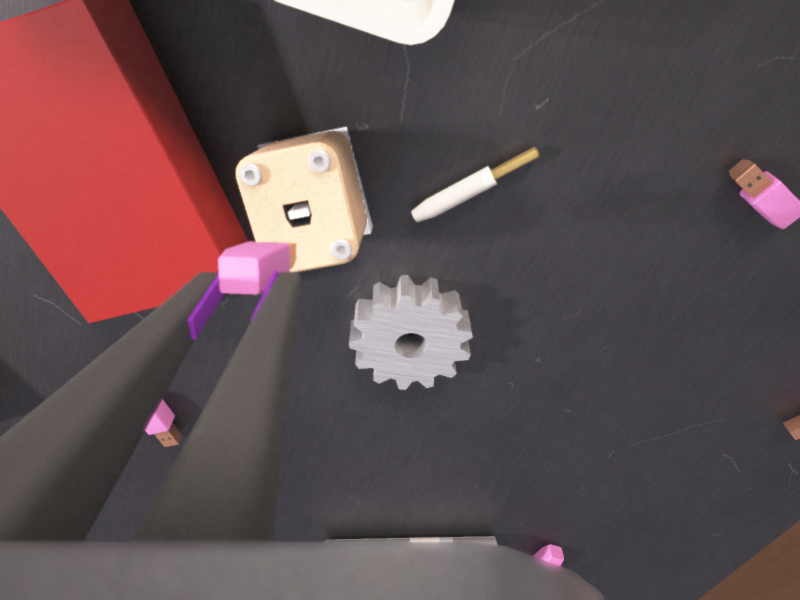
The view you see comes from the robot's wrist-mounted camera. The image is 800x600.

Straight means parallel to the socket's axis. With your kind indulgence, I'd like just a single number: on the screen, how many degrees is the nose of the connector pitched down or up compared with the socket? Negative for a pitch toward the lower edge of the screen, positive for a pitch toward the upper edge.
-10°

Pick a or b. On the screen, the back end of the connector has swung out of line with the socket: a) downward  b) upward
b

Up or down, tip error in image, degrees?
Down 10°

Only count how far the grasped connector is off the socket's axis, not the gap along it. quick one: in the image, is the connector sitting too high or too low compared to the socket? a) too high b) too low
b

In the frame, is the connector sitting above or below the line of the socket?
Below

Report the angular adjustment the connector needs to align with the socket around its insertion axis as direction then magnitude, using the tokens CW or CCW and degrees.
CCW 11

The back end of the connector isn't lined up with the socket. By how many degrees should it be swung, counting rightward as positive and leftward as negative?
+5°
